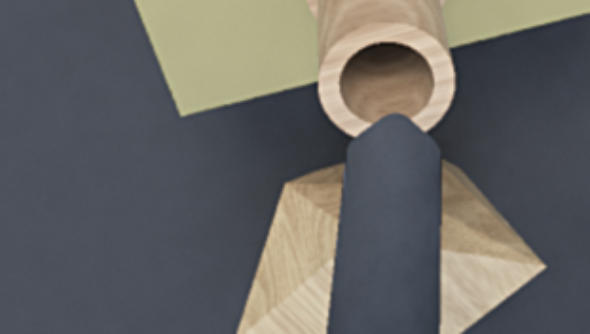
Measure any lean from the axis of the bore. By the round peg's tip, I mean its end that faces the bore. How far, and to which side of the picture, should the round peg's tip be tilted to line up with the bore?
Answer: 5.5° to the left
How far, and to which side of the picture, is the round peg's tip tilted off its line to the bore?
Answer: 5.5° to the right
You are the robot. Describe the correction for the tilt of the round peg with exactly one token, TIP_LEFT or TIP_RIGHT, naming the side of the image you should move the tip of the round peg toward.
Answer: TIP_LEFT
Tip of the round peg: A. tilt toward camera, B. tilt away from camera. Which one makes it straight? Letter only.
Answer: B
